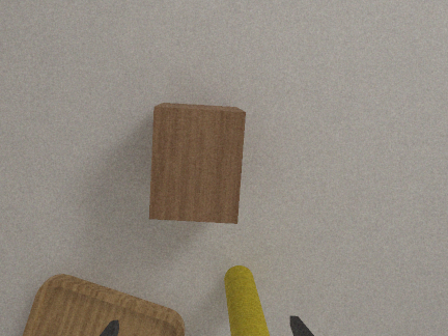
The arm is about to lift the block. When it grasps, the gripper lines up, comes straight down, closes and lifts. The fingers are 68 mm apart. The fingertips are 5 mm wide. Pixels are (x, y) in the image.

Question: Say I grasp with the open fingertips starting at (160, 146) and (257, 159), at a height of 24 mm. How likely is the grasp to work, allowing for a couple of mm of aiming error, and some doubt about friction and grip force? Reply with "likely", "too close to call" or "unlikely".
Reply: too close to call
